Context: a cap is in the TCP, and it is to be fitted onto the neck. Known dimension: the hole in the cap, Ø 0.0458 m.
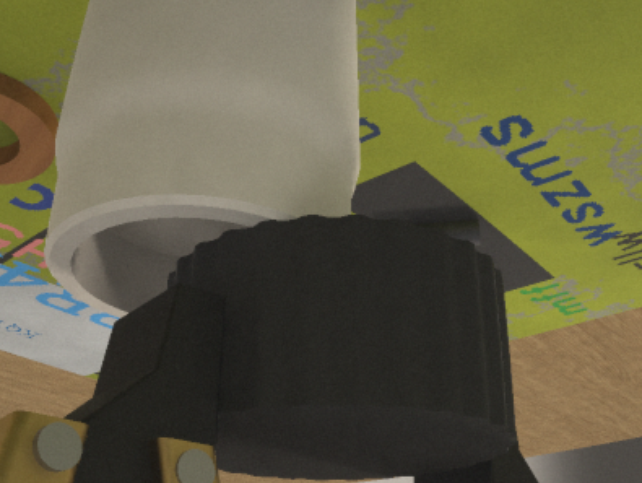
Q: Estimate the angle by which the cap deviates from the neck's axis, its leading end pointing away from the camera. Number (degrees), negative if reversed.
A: 0
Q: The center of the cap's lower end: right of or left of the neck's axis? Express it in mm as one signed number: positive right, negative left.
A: 21
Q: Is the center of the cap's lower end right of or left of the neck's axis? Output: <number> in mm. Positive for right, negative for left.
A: 21
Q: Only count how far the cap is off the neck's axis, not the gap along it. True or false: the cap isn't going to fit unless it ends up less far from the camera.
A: True
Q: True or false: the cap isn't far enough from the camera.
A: False
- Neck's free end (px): [196, 279]
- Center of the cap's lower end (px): [335, 297]
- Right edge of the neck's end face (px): [344, 285]
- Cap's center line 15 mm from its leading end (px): [335, 393]
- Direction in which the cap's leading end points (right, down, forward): [0.00, -0.92, 0.39]
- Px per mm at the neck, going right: 6.8
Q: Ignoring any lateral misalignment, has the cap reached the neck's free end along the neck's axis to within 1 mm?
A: Yes
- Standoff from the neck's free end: 0 mm
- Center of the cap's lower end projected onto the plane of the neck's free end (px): [335, 296]
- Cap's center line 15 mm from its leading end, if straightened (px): [335, 393]
